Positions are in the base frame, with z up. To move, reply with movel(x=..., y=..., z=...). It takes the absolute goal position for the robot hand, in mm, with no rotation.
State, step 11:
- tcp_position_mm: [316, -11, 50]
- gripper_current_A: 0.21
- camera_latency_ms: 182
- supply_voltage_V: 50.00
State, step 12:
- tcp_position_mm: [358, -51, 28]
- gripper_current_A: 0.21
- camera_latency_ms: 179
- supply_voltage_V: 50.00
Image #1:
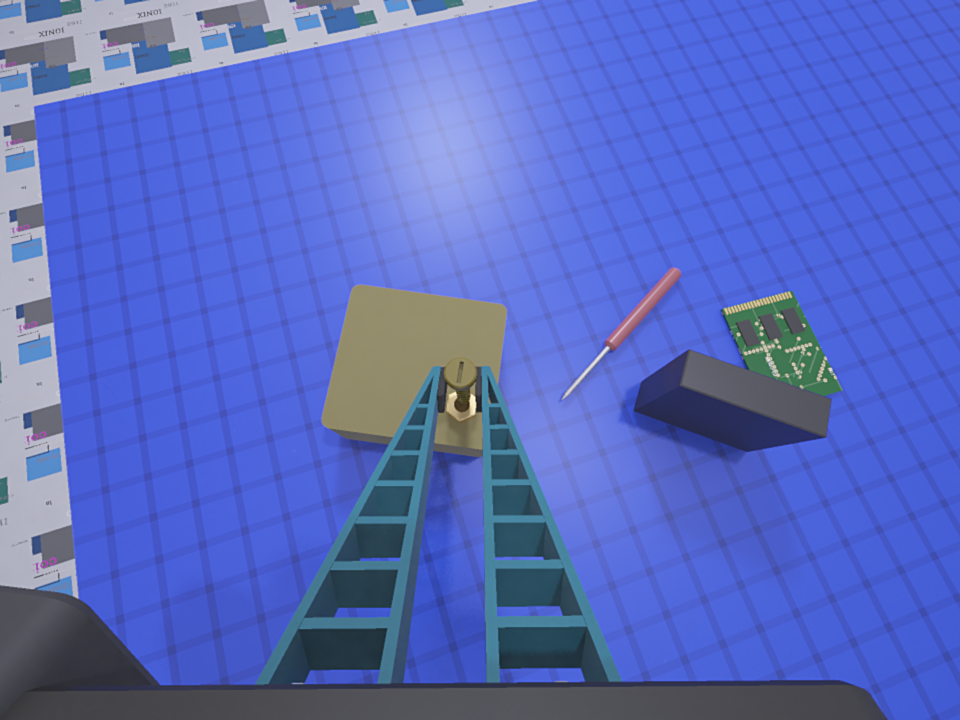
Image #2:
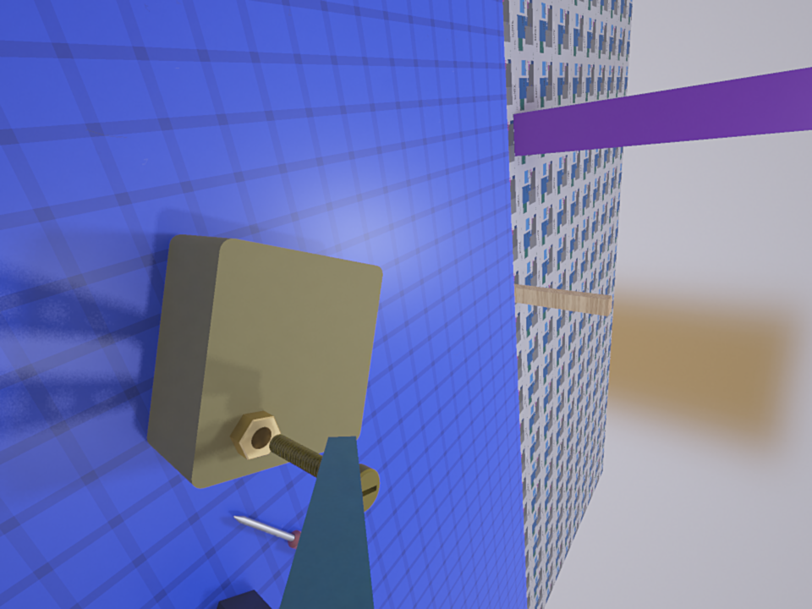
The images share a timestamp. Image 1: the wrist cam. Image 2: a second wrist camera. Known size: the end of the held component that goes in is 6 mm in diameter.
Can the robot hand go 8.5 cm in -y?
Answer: movel(x=358, y=-136, z=28)
